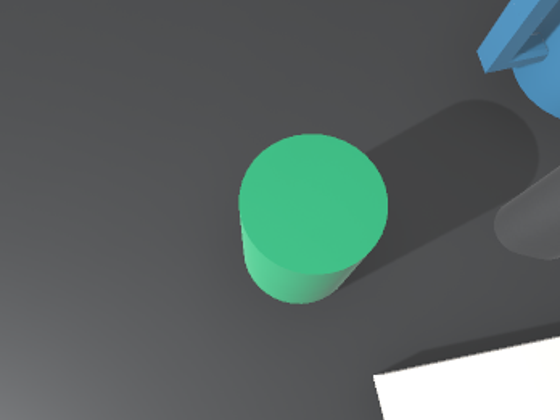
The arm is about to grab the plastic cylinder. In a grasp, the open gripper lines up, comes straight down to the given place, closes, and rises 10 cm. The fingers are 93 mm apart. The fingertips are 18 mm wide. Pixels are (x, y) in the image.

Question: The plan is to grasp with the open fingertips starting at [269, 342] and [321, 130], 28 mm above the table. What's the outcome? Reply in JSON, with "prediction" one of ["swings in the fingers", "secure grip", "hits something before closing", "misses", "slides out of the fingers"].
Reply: {"prediction": "secure grip"}
